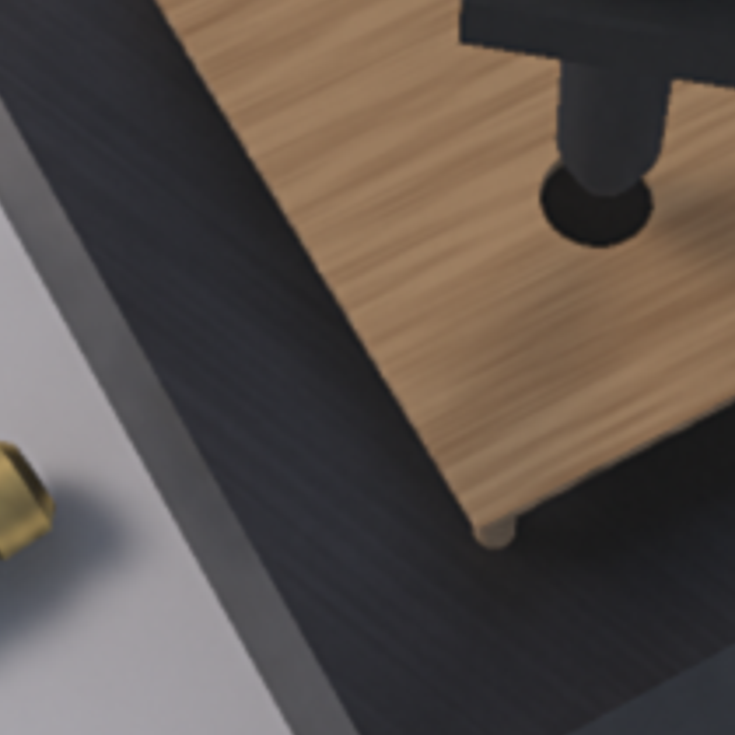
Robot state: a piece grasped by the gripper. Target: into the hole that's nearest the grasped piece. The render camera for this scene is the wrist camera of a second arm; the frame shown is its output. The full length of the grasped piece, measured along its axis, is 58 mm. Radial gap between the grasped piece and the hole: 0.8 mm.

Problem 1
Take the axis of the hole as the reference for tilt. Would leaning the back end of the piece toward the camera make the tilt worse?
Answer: Yes
